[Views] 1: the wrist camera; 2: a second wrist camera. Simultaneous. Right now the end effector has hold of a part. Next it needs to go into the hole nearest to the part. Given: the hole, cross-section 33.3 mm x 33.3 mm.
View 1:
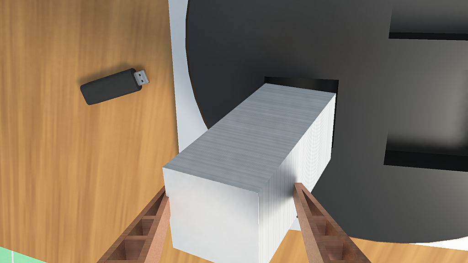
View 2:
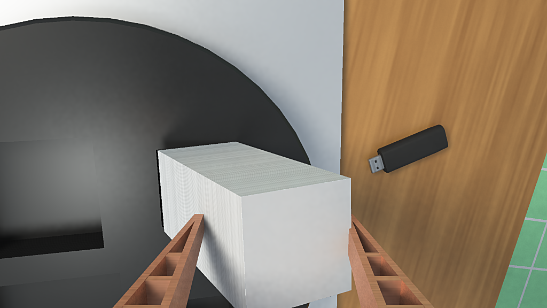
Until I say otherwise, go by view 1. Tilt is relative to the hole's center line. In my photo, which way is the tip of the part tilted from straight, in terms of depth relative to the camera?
Toward the camera

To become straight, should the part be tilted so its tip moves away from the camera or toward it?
It should be tilted so its tip moves away from the camera.

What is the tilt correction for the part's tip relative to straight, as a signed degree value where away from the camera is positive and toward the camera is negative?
+7°

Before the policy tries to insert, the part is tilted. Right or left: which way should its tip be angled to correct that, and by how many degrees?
Left, 14 degrees

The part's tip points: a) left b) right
b

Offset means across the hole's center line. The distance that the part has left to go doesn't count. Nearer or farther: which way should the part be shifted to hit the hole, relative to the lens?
Nearer
